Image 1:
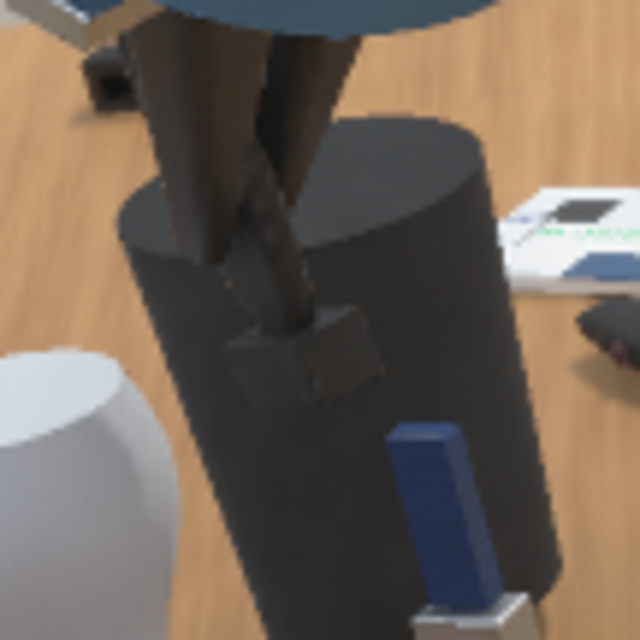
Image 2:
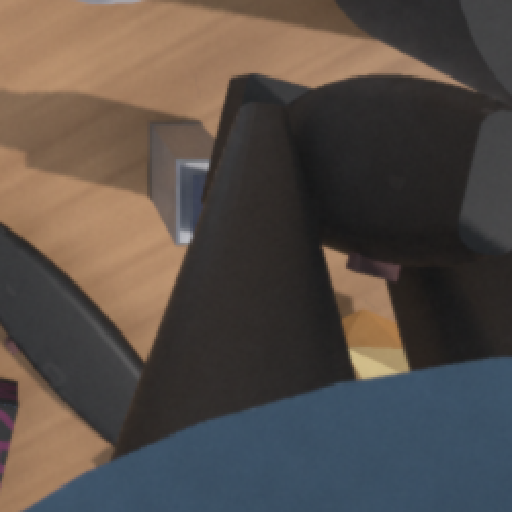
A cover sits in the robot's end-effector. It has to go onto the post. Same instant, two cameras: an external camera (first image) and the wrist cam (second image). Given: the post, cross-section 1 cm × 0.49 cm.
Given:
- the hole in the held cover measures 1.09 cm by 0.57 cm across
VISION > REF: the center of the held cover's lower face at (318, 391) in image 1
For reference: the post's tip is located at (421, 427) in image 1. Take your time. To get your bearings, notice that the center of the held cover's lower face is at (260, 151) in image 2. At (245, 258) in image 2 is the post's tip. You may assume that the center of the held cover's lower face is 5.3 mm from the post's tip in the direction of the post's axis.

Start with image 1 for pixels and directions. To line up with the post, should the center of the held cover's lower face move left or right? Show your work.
Leading end at (318, 391), post at (421, 427)
Gap along the axis ≈ 5.3 mm
Pushed straight on, it lands at (327, 423)
Its miss has a component of 89.1 px left
Scale that way ≈ 6.9 px/mm
Offset = 89.1 / 6.9 = 12.9 mm
So: Right
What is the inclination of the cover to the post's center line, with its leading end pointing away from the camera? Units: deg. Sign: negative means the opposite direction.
-7
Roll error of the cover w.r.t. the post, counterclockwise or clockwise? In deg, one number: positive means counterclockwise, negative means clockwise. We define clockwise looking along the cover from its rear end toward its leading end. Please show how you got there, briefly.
Across its leading end, its midline runs from (287, 410) to (349, 372)
Matched to the post, that would run from (295, 409) to (341, 373)
So it's rolled about 15° clockwise
So: -15
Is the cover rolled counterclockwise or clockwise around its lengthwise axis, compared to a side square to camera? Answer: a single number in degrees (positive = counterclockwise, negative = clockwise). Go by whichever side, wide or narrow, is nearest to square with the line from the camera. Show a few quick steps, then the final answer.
Across its leading end, its midline runs from (287, 410) to (349, 372)
Square to the camera, that would run from (277, 407) to (359, 375)
So it's rolled about 35° counterclockwise
So: 35
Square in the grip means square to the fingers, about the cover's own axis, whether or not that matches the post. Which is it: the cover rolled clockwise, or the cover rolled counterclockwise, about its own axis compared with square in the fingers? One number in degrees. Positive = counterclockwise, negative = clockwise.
-6
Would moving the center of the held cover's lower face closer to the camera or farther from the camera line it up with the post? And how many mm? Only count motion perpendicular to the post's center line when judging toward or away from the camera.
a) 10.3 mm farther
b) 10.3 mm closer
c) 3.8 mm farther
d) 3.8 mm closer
b
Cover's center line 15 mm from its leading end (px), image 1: (278, 301)
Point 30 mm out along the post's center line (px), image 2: (303, 338)
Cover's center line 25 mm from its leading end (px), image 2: (315, 158)
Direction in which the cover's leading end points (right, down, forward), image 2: [-0.05, 0.03, 1.00]
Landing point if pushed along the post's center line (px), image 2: (251, 143)
